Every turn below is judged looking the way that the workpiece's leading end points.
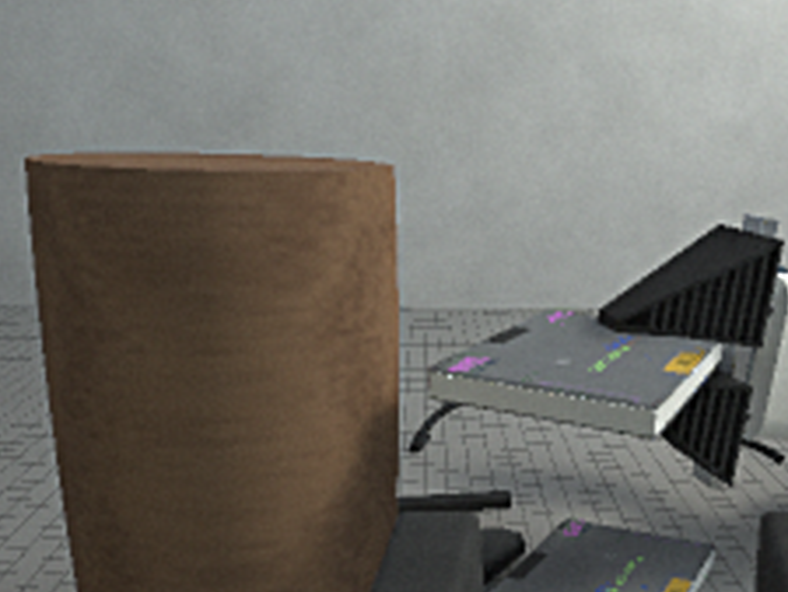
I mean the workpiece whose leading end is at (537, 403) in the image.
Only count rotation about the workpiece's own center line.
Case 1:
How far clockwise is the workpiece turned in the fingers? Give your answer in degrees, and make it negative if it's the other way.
3.8
